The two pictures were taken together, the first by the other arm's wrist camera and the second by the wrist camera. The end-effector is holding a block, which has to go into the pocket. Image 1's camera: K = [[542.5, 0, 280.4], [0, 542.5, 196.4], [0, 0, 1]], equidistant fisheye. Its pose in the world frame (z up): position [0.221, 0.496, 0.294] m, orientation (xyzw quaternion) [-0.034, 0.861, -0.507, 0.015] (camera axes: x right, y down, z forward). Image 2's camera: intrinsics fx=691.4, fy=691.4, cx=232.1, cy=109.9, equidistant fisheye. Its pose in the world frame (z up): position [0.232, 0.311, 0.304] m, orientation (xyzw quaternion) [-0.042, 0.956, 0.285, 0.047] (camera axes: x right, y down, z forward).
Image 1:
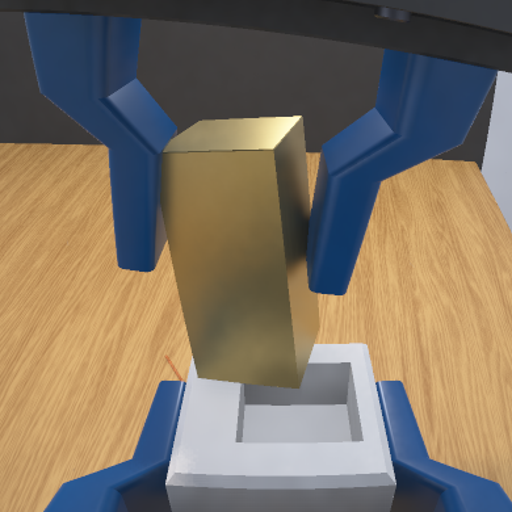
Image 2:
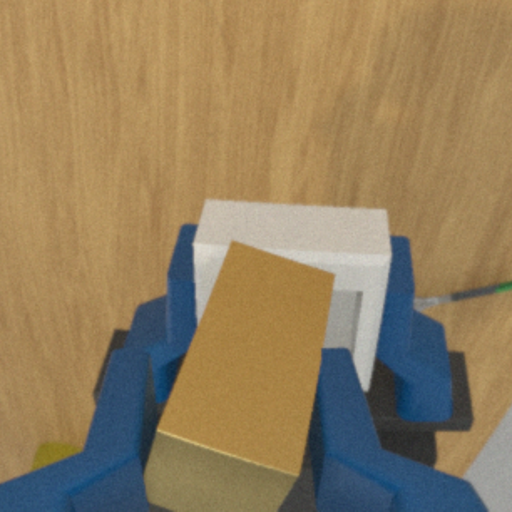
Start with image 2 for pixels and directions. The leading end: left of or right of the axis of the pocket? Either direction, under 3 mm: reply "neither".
Left
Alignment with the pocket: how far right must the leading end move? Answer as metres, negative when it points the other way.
0.008
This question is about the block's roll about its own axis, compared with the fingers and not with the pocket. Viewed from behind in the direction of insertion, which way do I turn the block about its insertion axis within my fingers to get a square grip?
Anticlockwise
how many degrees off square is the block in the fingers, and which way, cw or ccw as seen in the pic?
14° cw
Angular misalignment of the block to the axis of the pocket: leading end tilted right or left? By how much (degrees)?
6° right
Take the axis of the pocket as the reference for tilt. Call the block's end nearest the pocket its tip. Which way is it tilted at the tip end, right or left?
right
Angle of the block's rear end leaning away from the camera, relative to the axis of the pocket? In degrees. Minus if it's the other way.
-1
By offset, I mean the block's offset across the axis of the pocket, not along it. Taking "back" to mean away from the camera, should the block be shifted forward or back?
back
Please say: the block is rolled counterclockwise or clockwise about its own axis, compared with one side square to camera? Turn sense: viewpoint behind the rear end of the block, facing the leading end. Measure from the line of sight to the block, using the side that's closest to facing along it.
Clockwise
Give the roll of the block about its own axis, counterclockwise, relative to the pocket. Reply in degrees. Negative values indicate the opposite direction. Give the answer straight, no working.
-14
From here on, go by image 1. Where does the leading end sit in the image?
(261, 352)
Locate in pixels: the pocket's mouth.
(298, 400)
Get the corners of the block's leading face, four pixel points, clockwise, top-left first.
(231, 320), (320, 326), (299, 389), (198, 378)
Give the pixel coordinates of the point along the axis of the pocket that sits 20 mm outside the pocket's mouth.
(300, 318)
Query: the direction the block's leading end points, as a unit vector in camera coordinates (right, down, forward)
[0.10, 0.93, 0.36]
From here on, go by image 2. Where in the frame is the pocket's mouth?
(303, 328)
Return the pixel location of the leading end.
(269, 294)
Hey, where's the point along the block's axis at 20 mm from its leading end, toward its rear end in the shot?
(248, 365)
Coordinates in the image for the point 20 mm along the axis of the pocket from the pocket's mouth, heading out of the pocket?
(298, 399)
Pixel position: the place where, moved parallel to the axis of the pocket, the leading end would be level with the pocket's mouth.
(270, 285)
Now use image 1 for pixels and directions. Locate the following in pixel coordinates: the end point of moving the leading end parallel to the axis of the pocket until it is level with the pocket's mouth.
(262, 362)
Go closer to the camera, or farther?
Closer.
